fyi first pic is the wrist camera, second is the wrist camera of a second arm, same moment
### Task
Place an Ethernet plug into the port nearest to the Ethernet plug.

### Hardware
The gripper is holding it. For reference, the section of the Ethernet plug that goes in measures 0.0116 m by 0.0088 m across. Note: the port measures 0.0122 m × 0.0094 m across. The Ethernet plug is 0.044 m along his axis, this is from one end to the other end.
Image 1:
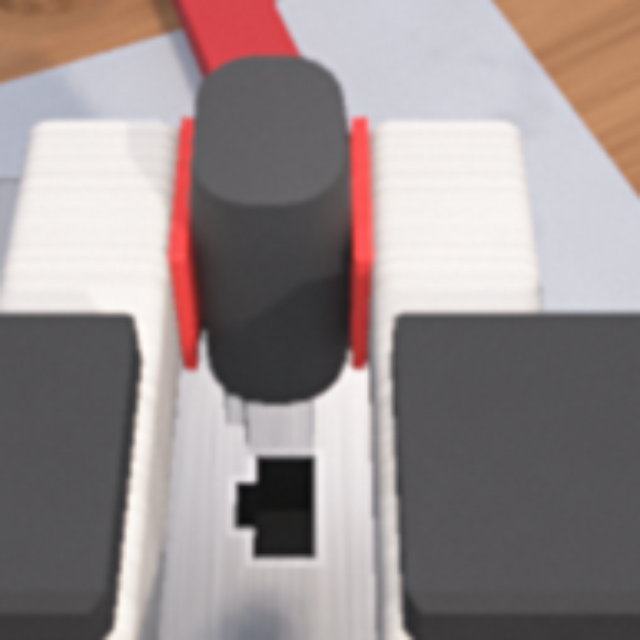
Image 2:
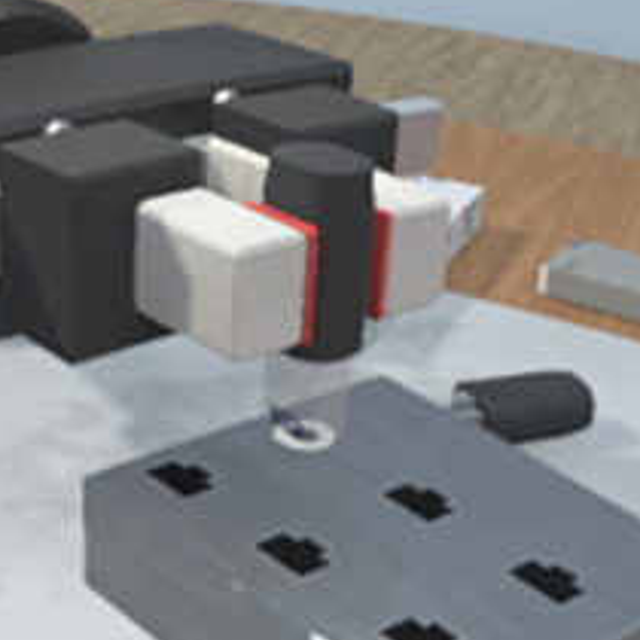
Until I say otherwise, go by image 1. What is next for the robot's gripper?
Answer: It's lined up and straight, so slide it straight in.
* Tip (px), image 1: (282, 404)
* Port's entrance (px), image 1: (285, 505)
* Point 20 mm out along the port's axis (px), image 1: (282, 420)
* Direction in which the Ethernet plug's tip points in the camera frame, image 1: [0.00, 0.71, 0.70]
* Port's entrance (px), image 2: (291, 554)
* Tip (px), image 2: (301, 429)
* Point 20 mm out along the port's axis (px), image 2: (300, 447)
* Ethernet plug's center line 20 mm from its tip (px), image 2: (310, 311)
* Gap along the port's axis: 23 mm
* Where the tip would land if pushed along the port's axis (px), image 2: (291, 554)
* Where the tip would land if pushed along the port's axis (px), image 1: (285, 505)
